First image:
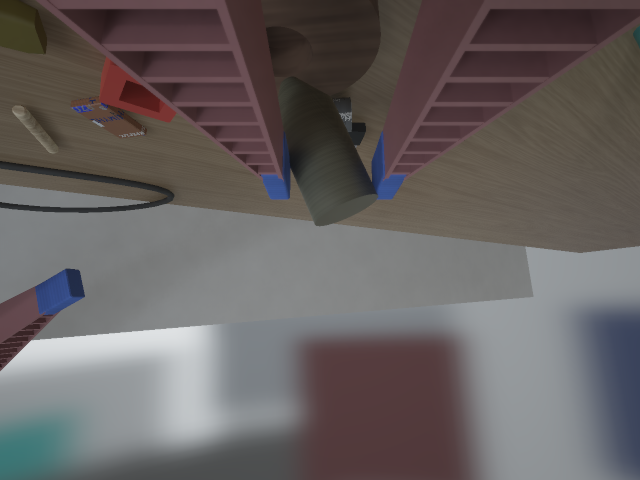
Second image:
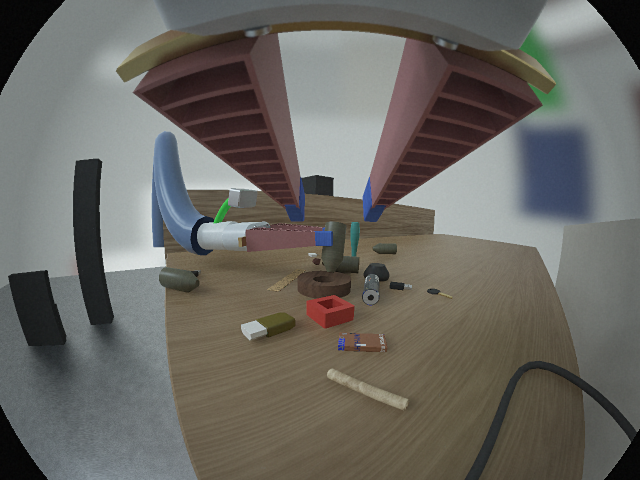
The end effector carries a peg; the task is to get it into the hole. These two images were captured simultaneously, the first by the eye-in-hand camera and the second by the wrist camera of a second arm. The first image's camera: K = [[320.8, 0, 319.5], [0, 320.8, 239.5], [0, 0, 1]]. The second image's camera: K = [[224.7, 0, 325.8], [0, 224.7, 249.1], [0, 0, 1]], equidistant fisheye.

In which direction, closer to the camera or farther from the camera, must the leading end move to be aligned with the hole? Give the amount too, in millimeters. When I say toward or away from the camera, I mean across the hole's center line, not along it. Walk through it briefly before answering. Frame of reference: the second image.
The second image: leading end at (330, 272), hole at (324, 279)
The first image: leading end at (289, 84), hole at (279, 54)
Let g be the gap along the axis, d the offset away from the second image's camera, and s the offset to the right in the second image
s ≈ 8.1 mm
In the second image it looks 9.5 mm out along the axis: 0.96 g + 0.29 d = 9.5
In the first image it looks 4.2 mm across the axis (right is positive): 0.94 d + 0.35 s = 4.2
Solving: g = 9.5 mm, d = 1.5 mm
=> closer, 1.5 mm
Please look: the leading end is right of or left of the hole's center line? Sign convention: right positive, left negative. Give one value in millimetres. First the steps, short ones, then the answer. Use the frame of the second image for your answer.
Leading end at (330, 272), hole at (324, 279)
Gap along the axis ≈ 9.6 mm
Pushed straight in, it lands at (330, 279)
Its miss has a component of 6.0 px right
Scale that way ≈ 0.74 px/mm
Offset = 6.0 / 0.74 = 8.1 mm
=> 8.1
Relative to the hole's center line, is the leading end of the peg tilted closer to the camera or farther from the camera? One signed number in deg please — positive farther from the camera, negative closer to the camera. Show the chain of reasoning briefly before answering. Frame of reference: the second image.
If it were straight, the peg would be seen about 75° from end-on
It's seen about 95° from end-on
Its back end leans 95 - 75 = 20° farther from the camera, so its leading end points closer to the camera
=> -20
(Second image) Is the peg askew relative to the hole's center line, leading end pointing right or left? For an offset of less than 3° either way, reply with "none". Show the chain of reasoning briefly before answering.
Leading end at (330, 272)
50 mm back along its center line: (334, 236)
If it were straight, that would be at (331, 235)
The difference has a component of 3.1 px right
At about 0.74 px/mm, that's 3.1 / 0.74 = 4.2 mm
Its back end leans asin(4.2 / 50) = 5° that way, so its leading end points left
=> left
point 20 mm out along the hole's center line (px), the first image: (280, 94)
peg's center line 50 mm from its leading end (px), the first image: (331, 177)
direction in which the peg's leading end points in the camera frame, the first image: [-0.39, -0.91, 0.17]
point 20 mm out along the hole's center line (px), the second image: (324, 264)
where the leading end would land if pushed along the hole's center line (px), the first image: (288, 65)
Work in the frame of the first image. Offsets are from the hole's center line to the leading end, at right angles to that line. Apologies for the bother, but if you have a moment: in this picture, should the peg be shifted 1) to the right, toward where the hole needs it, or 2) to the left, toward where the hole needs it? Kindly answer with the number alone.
2
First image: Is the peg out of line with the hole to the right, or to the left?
right
